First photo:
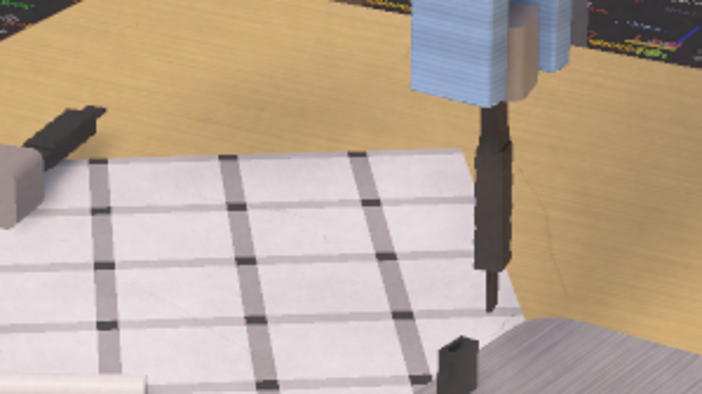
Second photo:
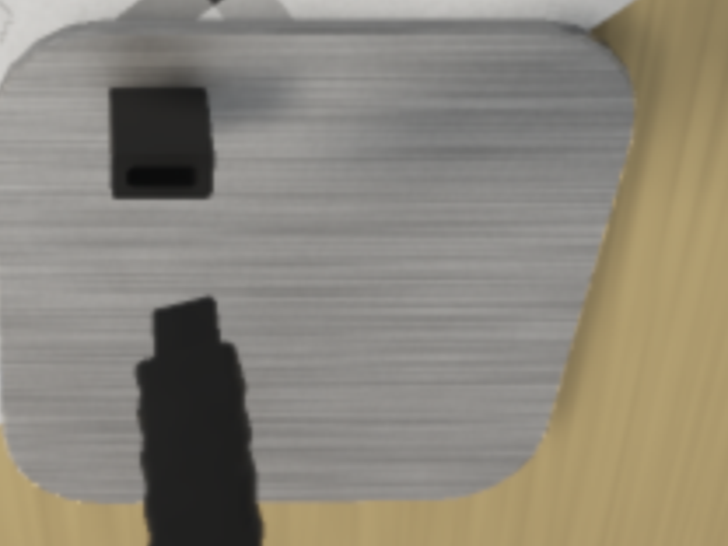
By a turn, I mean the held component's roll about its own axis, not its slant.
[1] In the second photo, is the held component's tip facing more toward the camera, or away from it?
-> Away

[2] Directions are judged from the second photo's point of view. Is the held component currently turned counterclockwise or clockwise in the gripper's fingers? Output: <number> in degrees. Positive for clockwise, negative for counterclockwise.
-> -16.6

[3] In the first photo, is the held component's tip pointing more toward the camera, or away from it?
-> Away

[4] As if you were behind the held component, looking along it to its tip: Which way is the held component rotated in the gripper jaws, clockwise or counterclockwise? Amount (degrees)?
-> Counterclockwise, 16.6°
